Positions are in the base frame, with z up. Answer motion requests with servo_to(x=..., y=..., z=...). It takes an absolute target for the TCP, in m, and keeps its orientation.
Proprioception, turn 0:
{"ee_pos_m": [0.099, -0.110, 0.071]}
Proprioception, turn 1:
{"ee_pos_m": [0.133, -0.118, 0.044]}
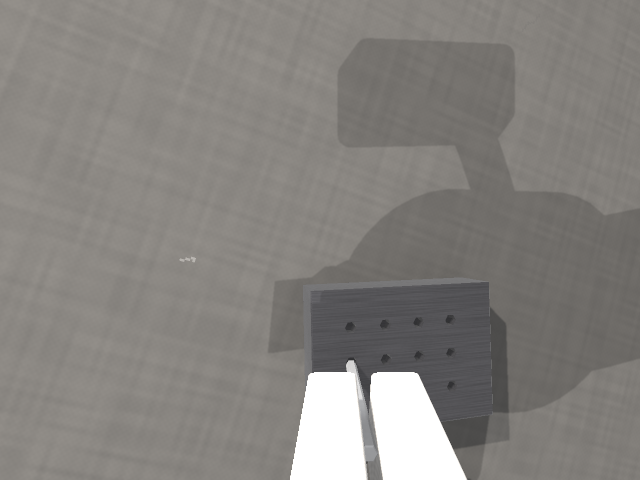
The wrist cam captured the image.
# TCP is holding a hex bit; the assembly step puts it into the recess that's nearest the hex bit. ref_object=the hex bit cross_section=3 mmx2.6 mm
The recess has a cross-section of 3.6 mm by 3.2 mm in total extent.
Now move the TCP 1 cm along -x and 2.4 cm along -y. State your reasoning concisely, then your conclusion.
Now at [0.133, -0.118, 0.044]
Move by [-0.010, -0.024, 0.000]
x: 0.133 - 0.010 = 0.123
y: -0.118 - 0.024 = -0.142
z: 0.044 + 0.000 = 0.044
Answer: servo_to(x=0.123, y=-0.142, z=0.044)
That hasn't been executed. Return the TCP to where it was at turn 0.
servo_to(x=0.099, y=-0.110, z=0.071)
